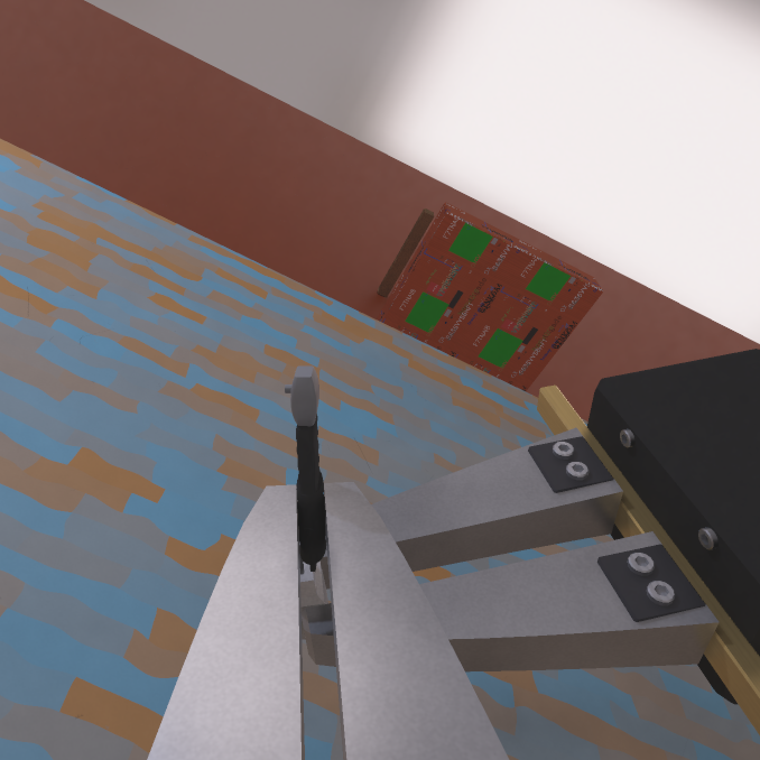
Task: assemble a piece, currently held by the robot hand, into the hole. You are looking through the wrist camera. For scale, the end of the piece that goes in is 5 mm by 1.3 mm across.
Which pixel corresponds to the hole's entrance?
x=299, y=564
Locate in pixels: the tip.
x=314, y=564
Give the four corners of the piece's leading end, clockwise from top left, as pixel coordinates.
x=312, y=557, x=317, y=557, x=315, y=572, x=310, y=572
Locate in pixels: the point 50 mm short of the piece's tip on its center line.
x=304, y=376
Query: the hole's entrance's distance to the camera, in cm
17.2 cm
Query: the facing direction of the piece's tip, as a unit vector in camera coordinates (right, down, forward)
[0.05, 0.90, 0.43]
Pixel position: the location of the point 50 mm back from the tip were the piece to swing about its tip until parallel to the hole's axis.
x=278, y=409
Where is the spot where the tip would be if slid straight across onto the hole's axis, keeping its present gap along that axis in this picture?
x=297, y=556
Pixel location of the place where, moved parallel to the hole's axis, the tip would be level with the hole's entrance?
x=315, y=572
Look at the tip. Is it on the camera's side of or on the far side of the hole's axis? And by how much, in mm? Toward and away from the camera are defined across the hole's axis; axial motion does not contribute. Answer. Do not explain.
camera's side, 3 mm
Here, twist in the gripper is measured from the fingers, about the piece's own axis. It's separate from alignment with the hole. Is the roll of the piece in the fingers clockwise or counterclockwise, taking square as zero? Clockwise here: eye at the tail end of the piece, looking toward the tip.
clockwise
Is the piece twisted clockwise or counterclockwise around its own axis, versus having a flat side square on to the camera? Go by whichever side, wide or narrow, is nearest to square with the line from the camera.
clockwise
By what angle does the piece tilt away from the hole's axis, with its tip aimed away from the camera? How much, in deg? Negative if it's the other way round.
-11
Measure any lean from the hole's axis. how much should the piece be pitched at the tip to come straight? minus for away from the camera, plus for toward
-11°
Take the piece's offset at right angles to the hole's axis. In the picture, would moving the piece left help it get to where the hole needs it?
Yes
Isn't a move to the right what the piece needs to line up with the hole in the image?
No
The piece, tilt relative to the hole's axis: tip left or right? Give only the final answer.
left
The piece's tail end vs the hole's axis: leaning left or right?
right
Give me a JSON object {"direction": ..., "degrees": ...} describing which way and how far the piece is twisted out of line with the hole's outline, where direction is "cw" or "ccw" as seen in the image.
{"direction": "cw", "degrees": 10}
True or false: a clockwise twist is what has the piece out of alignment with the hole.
True
